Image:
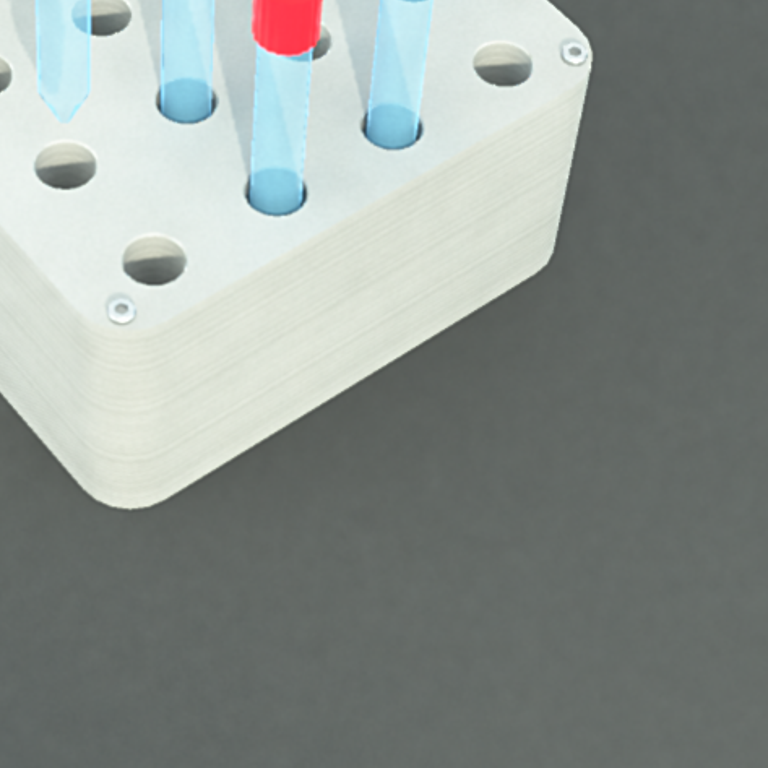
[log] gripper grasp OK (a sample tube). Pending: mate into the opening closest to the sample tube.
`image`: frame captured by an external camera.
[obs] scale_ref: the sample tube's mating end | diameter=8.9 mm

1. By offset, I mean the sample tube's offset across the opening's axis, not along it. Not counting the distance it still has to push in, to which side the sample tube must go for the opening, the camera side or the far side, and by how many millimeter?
To the camera side, 4.0 mm.
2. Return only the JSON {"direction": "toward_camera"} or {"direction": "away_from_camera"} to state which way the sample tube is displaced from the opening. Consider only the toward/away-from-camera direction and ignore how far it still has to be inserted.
{"direction": "away_from_camera"}
